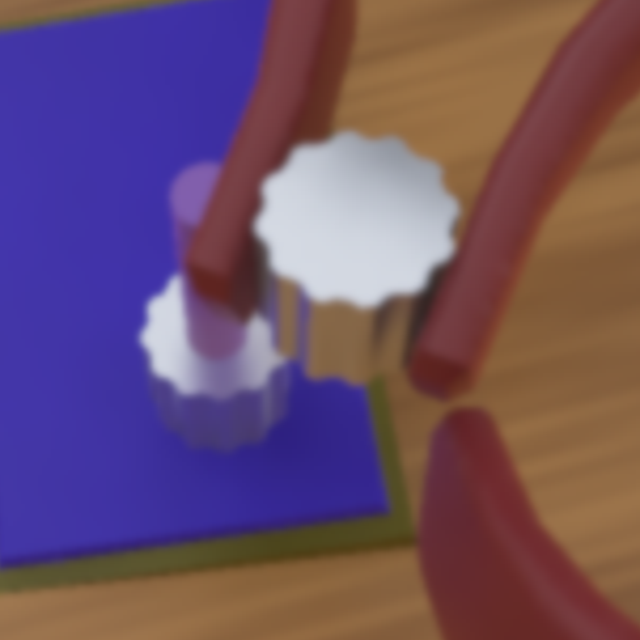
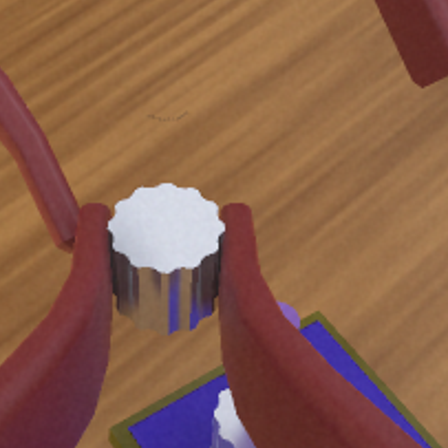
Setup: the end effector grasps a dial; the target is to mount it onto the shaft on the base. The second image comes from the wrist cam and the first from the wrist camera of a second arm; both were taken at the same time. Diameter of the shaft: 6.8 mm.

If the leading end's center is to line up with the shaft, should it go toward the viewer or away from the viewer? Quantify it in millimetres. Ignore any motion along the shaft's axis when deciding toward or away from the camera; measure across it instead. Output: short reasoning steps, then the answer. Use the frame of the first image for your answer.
The first image: leading end at [349, 302], shaft at [207, 194]
The second image: leading end at [166, 290], shaft at [276, 320]
Let g be the gap along the axis, d the offset away from the first image's camera, and s the offset to the right in the first image
s ≈ 12.6 mm
In the first image it looks -10.3 mm out along the axis: 0.52 g + 0.85 d - 0.07 s = -10.3
In the second image it looks 1.7 mm out along the axis: 0.57 g - 0.68 d - 0.47 s = 1.7
Solving: g = 0.1 mm, d = -11.1 mm
So: 11.1 mm away
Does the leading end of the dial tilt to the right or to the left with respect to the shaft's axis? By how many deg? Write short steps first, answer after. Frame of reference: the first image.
Leading end at [349, 302]
10 mm back along its center line: [354, 246]
If it were straight, that would be at [354, 246]
The difference has a component of 0.0 px to the right
At about 12.35 px/mm, that's 0.0 / 12.35 = 0.0 mm
Its rear end leans asin(0.0 / 10) = 0° that way
So: 0°
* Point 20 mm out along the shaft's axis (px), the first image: [198, 65]
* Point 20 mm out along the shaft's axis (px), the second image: [290, 232]
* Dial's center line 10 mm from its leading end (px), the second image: [166, 248]
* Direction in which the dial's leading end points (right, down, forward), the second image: [0.00, 0.64, 0.77]
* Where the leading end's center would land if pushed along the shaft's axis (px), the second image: [166, 290]
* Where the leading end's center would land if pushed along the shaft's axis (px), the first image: [349, 303]
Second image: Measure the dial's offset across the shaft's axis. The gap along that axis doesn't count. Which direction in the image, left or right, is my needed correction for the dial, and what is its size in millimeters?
Right, 16.4 mm
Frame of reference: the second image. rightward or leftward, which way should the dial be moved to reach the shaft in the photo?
rightward
